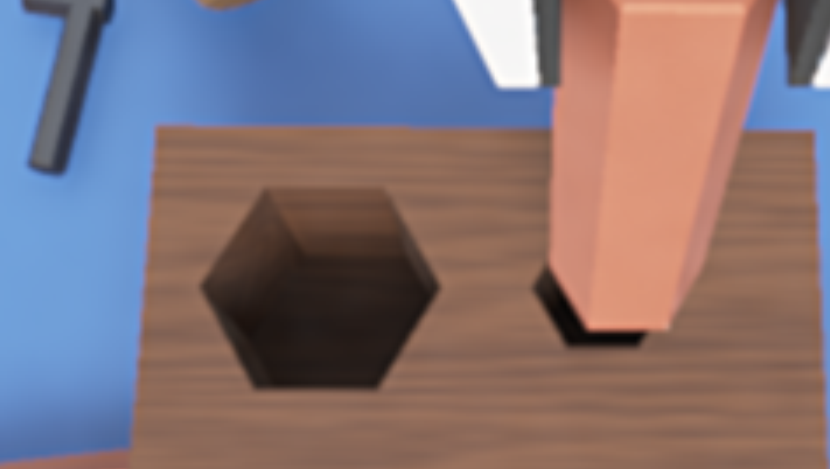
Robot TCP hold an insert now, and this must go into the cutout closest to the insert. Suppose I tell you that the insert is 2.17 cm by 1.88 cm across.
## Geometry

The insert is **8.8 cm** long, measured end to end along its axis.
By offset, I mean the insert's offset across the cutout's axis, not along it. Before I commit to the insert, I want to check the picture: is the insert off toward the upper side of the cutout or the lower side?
It's off toward the lower side in the picture.
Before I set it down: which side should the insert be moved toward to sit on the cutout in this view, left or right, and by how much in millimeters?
Left, 2.8 millimeters
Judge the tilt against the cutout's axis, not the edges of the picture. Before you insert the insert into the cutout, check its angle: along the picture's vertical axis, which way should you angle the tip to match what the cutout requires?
Up
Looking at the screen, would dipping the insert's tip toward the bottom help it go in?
No
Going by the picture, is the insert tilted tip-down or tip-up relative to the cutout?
tip-down
